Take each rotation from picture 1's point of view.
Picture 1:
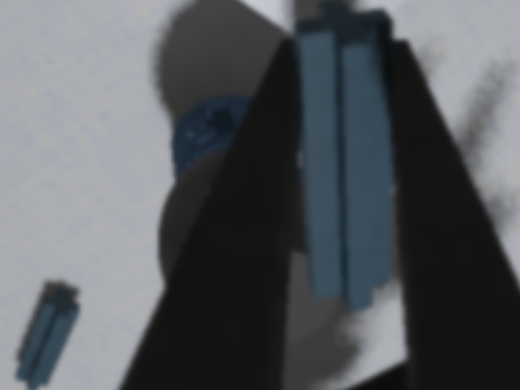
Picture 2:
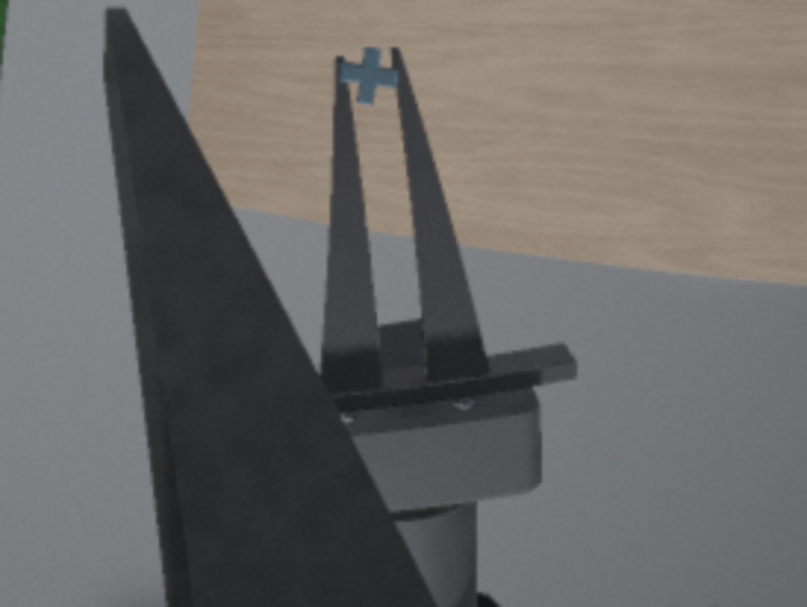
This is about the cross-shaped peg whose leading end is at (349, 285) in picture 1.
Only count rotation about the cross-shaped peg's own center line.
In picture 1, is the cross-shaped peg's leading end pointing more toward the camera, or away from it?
Away
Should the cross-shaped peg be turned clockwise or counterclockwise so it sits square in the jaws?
Clockwise
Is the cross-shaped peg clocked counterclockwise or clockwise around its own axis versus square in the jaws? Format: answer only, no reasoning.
Counterclockwise
